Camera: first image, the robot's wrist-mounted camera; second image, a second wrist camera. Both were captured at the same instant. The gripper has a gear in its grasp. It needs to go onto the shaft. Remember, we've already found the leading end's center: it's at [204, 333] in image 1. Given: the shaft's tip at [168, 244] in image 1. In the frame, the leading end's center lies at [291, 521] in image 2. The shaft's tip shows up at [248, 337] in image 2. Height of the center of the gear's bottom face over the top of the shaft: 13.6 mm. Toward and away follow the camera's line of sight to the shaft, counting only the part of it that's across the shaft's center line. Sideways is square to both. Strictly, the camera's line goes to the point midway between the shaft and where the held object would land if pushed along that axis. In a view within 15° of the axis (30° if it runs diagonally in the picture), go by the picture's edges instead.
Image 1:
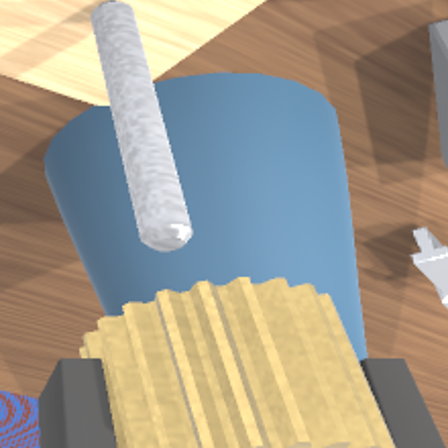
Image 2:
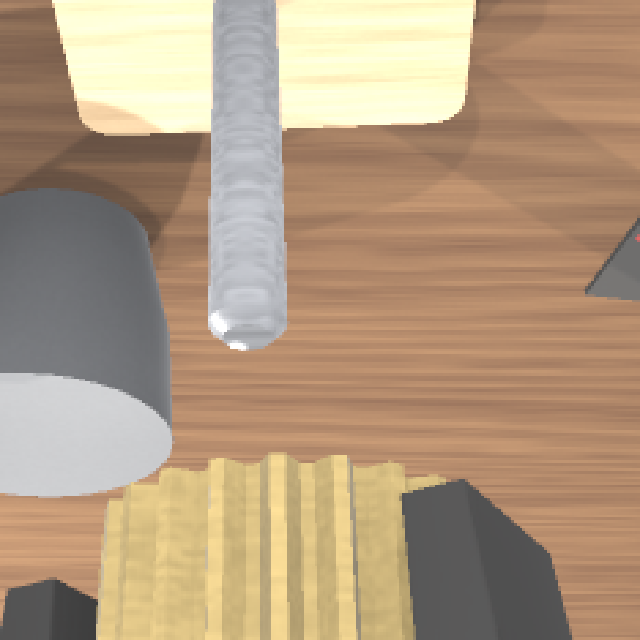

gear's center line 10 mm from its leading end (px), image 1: [233, 422]
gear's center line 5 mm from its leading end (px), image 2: [292, 589]
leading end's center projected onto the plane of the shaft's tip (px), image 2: [286, 363]
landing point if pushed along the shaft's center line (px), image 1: [176, 225]

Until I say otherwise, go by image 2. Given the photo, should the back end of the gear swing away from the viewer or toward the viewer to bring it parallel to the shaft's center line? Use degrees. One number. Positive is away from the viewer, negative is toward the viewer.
-4

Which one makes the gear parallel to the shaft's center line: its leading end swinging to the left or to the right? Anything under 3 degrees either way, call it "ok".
ok

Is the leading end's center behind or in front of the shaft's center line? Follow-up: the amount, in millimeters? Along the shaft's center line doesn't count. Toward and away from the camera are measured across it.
4.6 mm behind

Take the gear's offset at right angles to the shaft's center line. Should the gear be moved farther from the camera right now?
No

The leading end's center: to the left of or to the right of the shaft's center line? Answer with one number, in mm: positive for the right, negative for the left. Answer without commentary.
+3.2

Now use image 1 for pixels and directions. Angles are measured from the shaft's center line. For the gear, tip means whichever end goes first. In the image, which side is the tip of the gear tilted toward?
Left

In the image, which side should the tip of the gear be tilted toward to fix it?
Right
